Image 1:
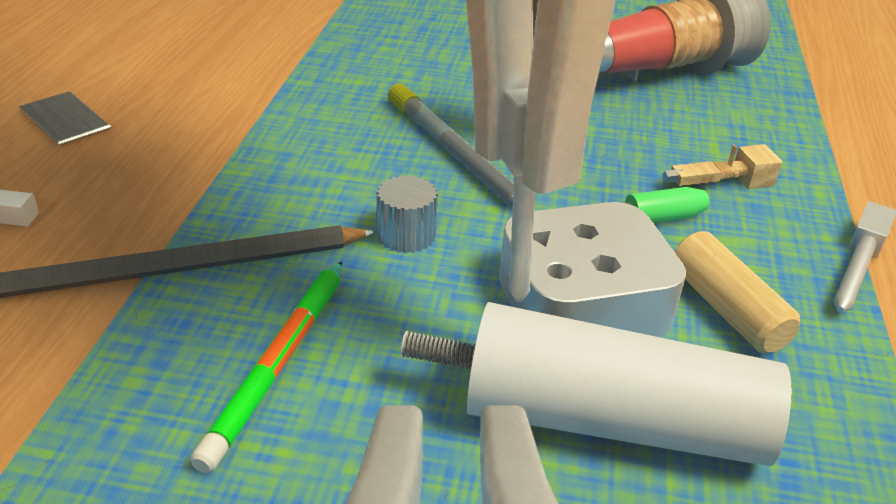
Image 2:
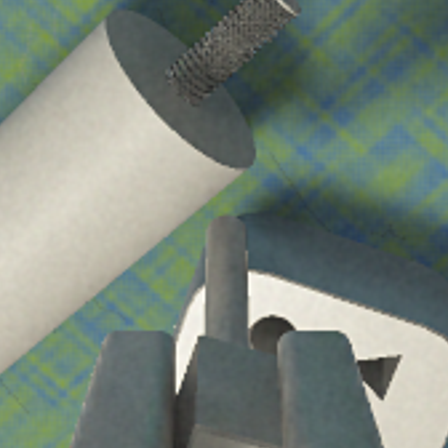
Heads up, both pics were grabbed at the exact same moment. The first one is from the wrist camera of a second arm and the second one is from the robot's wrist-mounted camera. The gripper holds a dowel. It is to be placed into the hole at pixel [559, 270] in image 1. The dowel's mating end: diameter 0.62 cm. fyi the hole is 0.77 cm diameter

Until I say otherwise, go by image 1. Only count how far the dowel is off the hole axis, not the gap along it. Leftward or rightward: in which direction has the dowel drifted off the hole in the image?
Leftward
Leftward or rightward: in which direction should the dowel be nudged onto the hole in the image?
Rightward
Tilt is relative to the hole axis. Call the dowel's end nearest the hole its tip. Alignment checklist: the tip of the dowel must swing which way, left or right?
left
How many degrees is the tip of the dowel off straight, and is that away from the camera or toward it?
4.7°, toward the camera
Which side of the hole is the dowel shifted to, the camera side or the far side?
The camera side, 20 mm.
